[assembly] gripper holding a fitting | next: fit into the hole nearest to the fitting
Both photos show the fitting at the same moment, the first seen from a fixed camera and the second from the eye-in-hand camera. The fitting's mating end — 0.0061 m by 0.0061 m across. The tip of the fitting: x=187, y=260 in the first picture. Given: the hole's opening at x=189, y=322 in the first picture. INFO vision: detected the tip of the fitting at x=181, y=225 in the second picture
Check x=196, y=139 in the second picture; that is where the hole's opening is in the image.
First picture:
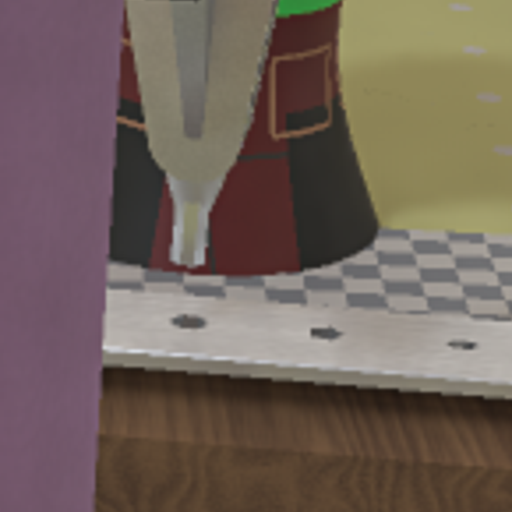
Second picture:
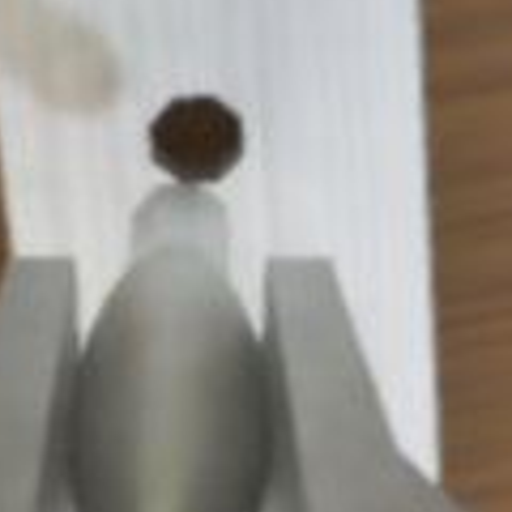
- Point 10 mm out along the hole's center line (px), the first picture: x=192, y=271
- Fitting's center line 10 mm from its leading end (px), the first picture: x=192, y=208
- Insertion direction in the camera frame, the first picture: [-0.06, 0.87, 0.48]
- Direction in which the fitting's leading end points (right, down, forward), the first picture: [-0.09, 0.88, 0.46]
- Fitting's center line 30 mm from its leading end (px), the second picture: x=169, y=457
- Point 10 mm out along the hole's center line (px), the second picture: x=198, y=197
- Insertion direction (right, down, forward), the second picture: [0.00, -0.39, 0.92]
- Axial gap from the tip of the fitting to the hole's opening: 11.7 mm
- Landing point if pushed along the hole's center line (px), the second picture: x=181, y=156
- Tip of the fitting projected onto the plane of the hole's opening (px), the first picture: x=183, y=319
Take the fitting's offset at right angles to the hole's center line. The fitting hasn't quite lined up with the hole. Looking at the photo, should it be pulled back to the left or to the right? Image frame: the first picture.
It should be pulled back to the right.
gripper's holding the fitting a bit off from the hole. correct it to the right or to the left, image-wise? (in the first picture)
to the right
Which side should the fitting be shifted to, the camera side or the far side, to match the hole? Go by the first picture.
The camera side, 1.2 mm.
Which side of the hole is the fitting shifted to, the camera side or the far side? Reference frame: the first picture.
The far side, 1.2 mm.
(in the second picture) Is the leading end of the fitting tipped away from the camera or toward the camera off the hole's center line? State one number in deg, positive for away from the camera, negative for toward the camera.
1
